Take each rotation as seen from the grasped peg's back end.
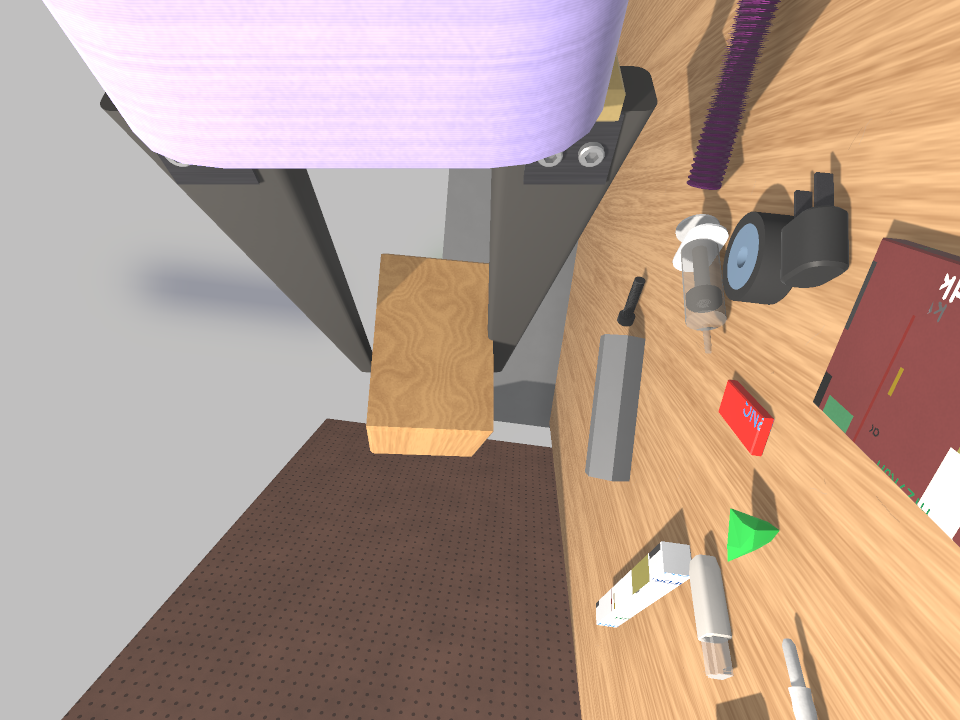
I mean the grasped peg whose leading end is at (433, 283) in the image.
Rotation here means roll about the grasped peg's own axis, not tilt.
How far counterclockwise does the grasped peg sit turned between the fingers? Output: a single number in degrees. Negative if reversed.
-10
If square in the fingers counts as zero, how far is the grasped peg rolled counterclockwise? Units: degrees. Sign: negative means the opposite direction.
-10
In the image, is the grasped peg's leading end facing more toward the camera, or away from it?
Away
